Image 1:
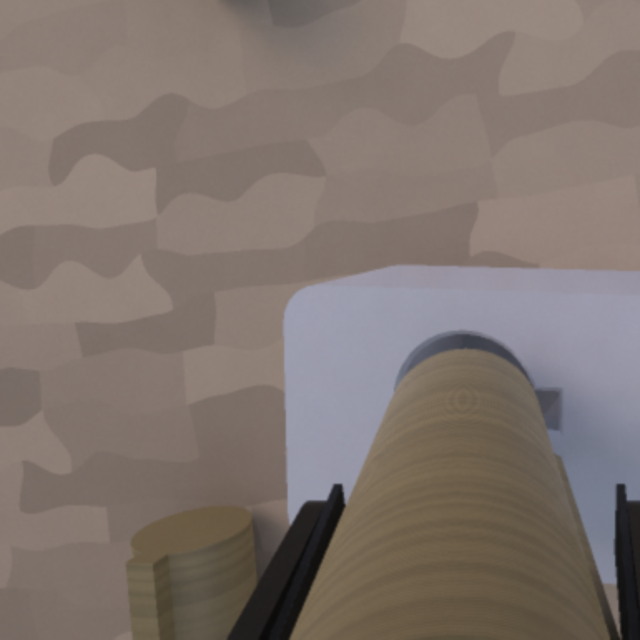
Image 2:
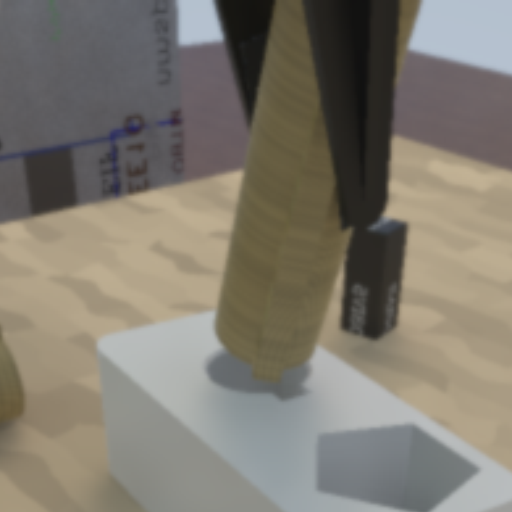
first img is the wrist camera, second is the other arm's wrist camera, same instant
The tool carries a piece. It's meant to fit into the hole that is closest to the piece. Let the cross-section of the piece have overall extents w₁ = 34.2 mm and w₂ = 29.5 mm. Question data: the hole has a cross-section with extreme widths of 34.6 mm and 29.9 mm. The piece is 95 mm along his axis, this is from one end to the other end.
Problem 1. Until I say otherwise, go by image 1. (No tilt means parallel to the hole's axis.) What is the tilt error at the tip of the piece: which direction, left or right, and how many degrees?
Left, 18°
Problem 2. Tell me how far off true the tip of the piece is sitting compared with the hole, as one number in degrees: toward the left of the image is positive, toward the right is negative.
18°
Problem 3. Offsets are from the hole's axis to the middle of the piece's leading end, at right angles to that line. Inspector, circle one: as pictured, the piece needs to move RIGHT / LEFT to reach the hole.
Left
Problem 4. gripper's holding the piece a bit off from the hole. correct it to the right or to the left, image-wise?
to the left
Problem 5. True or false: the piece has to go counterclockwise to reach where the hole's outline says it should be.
True.
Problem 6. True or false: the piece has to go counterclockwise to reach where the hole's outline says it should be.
True.
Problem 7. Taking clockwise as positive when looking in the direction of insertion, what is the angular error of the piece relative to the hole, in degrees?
31°
